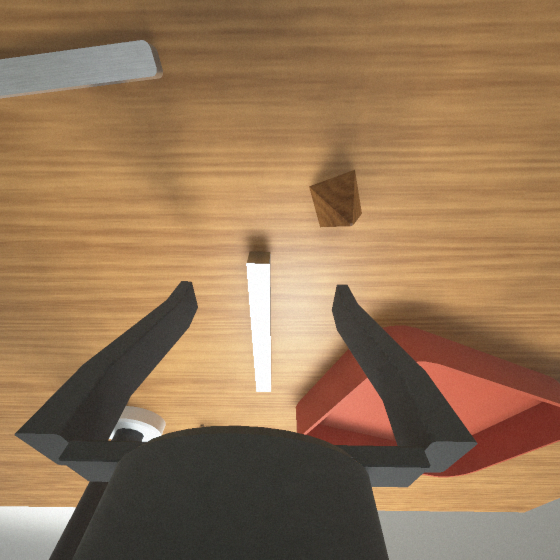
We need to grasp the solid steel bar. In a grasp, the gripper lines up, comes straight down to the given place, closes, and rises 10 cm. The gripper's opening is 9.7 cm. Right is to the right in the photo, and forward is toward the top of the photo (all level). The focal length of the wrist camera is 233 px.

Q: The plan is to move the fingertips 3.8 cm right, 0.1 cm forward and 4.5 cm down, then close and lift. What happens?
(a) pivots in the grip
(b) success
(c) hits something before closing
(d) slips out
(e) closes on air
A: c

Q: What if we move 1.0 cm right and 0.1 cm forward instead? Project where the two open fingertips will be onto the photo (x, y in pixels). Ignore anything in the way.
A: (210, 294) and (349, 297)
